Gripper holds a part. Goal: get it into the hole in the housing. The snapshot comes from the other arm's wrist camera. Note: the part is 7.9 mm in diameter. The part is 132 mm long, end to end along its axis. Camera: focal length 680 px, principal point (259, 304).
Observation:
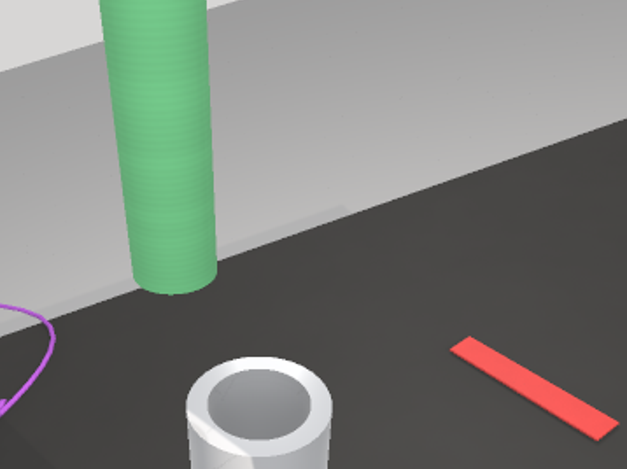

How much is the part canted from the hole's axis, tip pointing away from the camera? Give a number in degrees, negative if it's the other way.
0
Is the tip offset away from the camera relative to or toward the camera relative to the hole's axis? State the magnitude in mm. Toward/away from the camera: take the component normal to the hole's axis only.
Away, 8 mm
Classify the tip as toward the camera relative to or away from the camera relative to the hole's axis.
Away
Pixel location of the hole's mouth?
(259, 402)
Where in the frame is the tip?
(175, 271)
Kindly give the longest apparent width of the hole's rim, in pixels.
104 px
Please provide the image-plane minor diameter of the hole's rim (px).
71 px
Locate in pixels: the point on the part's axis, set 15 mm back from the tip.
(162, 114)
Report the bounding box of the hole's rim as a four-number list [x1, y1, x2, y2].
[207, 369, 311, 440]
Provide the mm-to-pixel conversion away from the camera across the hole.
7.4
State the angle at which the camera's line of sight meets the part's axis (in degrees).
59°
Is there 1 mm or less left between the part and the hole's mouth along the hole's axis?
No
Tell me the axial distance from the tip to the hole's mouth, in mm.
10 mm
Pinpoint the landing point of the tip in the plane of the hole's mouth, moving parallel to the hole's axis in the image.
(181, 352)
